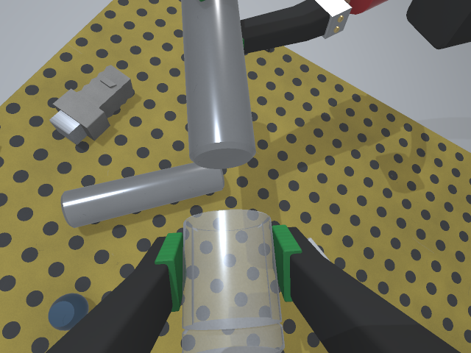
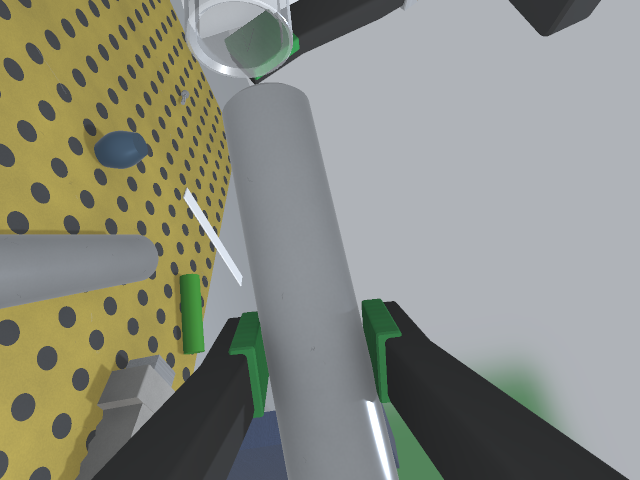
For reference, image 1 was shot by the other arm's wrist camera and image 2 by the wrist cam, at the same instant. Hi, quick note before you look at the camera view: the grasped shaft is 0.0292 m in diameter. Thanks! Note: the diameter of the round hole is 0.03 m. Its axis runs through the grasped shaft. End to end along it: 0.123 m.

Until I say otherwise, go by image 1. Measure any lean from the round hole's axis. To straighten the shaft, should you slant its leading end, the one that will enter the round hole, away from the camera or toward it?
toward
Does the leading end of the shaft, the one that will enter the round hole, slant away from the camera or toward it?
away
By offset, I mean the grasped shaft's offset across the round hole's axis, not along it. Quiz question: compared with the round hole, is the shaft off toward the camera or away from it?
Toward it
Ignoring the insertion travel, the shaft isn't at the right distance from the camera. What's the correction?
Move it farther from the camera.
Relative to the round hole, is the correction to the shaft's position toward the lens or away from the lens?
Away from the lens
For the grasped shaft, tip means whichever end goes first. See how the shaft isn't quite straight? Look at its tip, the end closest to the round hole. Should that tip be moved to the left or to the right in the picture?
Left
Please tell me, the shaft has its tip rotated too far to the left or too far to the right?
Too far to the right.
